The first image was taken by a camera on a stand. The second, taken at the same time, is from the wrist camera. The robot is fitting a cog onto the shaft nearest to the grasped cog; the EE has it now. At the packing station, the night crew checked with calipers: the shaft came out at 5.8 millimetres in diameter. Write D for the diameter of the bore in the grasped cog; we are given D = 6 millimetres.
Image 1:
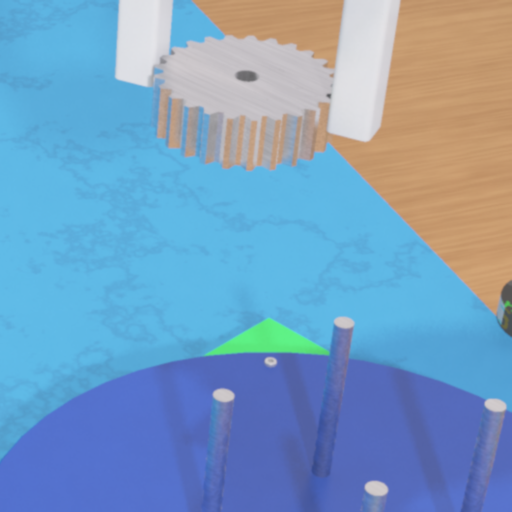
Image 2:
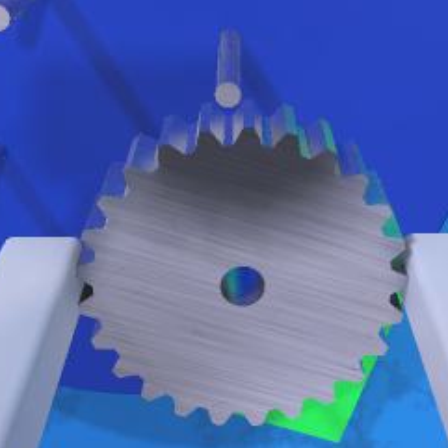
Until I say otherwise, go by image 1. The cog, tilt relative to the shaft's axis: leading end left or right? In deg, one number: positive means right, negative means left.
0
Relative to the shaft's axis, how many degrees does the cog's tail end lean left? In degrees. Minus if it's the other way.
0
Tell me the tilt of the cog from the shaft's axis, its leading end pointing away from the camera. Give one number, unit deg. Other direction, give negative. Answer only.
0
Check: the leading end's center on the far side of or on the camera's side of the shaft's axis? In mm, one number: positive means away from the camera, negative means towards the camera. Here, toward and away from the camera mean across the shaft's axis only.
1
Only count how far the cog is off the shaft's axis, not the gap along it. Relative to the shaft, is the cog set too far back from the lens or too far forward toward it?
Too far back from the lens, 1 mm.
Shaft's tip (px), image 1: (223, 395)
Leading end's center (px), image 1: (241, 125)
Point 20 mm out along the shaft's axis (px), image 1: (230, 335)
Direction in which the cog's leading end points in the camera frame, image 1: [-0.01, 0.80, 0.60]
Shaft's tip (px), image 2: (228, 95)
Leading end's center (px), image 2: (242, 246)
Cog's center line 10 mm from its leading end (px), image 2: (242, 275)
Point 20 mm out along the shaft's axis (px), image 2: (227, 121)
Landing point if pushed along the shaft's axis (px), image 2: (241, 95)
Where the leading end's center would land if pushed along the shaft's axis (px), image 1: (214, 391)
